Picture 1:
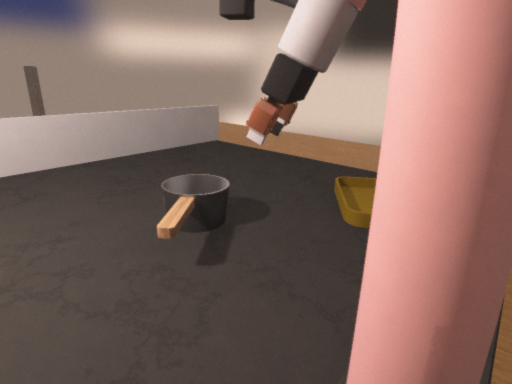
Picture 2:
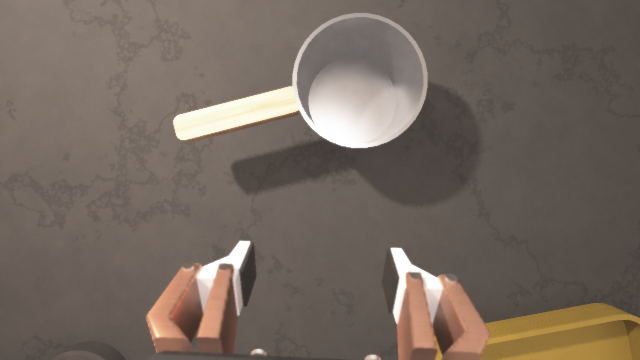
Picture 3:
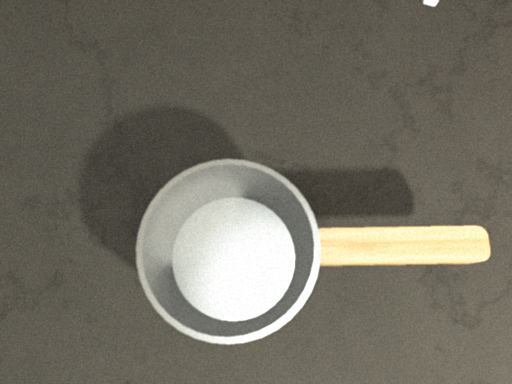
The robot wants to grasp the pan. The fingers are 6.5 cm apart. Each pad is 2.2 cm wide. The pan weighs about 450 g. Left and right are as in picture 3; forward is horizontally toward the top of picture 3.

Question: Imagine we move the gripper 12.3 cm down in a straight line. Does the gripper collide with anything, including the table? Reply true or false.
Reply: false
